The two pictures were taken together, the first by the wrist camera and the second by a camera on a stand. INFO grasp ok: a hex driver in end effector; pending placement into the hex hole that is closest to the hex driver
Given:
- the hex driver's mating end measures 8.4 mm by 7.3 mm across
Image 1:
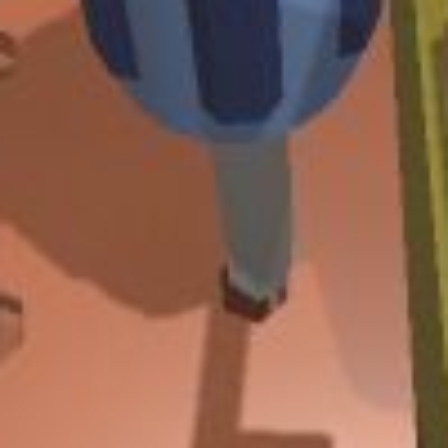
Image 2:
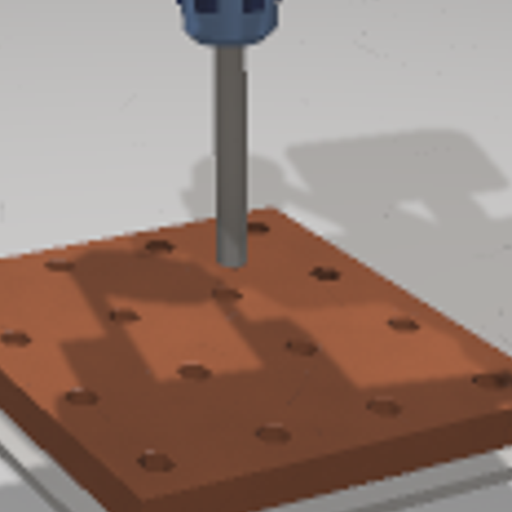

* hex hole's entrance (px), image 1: (254, 283)
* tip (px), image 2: (232, 263)
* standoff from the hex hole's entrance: 9.1 mm
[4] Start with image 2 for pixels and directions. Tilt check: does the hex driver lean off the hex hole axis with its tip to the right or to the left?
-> right
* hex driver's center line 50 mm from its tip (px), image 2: (230, 87)
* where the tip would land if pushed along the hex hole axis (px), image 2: (229, 294)
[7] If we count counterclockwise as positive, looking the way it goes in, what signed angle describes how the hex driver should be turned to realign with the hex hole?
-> 11°
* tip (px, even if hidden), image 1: (260, 266)
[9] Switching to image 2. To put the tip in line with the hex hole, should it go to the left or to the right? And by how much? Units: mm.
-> left, 0.7 mm
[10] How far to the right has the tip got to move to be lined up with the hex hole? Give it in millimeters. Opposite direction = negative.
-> -0.7
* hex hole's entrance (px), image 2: (226, 294)
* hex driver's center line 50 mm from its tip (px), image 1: (244, 89)
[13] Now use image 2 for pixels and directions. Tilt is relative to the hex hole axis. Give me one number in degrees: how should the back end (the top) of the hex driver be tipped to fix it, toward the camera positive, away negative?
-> +3°
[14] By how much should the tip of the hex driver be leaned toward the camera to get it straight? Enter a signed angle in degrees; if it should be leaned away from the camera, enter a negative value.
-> -3°
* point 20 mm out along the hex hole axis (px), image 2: (232, 227)
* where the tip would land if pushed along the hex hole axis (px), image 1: (259, 285)
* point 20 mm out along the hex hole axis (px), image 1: (257, 240)
